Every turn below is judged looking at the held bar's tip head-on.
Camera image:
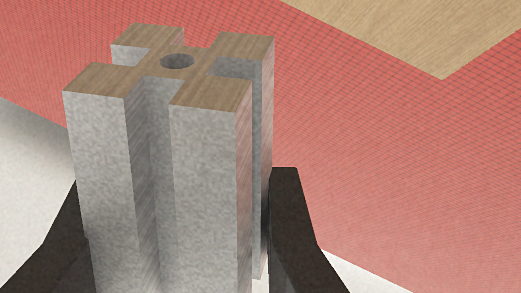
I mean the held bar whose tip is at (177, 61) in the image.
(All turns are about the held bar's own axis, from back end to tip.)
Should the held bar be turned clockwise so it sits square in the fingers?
no
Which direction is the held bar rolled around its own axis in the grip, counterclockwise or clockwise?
clockwise
